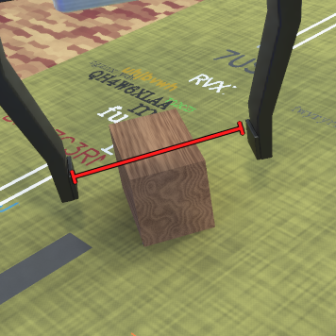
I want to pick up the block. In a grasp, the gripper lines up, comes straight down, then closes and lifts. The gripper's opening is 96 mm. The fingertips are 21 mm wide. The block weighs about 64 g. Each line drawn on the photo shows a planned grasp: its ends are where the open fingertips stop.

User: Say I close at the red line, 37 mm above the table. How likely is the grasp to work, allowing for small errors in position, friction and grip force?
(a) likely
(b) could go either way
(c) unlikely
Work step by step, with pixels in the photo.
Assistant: Open fingertips: [73, 177] and [241, 128]
Way in: clear.
The fingers overlap it by 7 mm from their tips.
Width at the pads: 40 mm
Once gripped, the pads press on it head-on.
Weight: about 64 g
Center of mass: [160, 174], 1 mm horizontally from the middle of where it's gripped
The pads can hold that.
Answer: a
